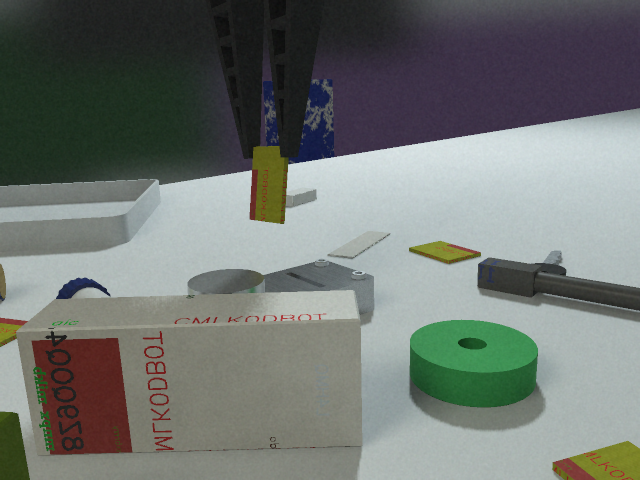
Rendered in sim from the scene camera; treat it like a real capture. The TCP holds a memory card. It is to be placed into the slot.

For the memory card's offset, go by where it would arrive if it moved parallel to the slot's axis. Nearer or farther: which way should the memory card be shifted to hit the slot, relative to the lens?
Nearer
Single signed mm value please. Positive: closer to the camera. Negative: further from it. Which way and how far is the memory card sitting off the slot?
-10.7
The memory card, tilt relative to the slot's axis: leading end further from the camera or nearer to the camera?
Nearer
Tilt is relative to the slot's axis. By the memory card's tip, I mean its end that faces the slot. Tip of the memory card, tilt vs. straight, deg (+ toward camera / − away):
10°
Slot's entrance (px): [304, 279]
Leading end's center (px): [266, 221]
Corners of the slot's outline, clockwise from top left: [284, 273], [290, 272], [326, 285], [320, 287]
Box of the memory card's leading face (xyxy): [249, 219, 284, 223]
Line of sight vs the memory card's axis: 87 degrees
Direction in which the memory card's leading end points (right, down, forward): [-0.07, 1.00, 0.07]
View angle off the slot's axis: 71 degrees
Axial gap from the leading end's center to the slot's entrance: 23.3 mm
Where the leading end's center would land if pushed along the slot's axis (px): [269, 273]
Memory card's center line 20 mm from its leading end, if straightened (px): [263, 175]
